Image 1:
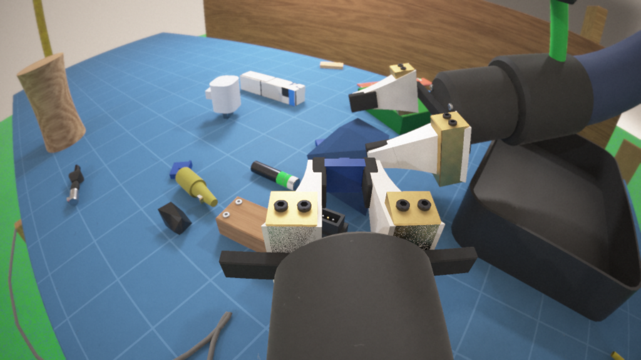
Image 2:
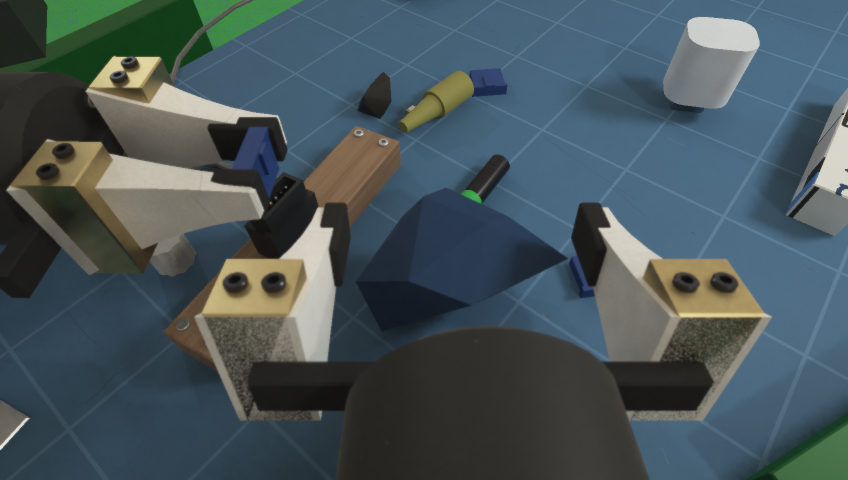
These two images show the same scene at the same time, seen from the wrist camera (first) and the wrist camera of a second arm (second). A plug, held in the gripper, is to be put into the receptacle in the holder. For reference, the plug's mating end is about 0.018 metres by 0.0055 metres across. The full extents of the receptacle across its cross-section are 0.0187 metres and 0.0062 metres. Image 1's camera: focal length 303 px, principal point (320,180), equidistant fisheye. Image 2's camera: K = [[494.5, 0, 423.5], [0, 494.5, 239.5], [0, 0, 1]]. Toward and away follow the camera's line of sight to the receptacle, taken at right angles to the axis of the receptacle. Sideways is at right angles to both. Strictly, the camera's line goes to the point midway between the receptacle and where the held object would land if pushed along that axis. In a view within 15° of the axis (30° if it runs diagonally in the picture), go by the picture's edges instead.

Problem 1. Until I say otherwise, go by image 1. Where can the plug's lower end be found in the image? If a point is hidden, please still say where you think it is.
(343,189)

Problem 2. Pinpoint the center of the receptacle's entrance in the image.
(323,213)

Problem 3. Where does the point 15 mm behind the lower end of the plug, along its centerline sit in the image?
(344,165)

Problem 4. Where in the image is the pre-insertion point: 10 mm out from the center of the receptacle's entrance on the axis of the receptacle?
(323,200)

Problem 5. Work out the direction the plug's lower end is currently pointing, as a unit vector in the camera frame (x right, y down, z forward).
[0.00, 0.77, 0.64]

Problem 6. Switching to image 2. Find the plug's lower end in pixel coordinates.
(265,186)

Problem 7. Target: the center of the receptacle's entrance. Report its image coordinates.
(274,194)

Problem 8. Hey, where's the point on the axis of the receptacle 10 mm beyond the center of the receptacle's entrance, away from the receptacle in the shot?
(267,176)

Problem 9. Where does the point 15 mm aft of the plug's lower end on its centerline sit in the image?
(252,152)

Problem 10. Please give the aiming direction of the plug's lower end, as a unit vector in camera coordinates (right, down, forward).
[0.03, 0.62, 0.78]

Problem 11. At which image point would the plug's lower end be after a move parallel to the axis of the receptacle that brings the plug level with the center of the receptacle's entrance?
(277,215)

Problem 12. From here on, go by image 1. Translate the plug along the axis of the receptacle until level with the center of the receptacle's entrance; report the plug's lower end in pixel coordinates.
(340,209)

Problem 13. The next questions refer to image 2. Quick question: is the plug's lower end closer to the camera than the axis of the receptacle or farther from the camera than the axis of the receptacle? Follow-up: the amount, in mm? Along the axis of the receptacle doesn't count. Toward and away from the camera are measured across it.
Closer, 10.1 mm

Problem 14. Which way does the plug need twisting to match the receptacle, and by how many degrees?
Clockwise, 26°

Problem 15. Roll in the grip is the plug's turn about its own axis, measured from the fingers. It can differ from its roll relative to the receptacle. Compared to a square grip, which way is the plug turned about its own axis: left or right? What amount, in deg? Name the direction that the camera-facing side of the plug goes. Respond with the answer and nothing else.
0°

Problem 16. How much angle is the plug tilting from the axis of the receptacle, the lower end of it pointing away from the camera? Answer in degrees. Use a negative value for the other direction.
-2

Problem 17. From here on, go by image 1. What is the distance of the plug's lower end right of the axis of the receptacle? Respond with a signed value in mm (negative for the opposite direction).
9.4

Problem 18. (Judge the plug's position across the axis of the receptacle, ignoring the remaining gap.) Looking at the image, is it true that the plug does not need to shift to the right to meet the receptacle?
Yes
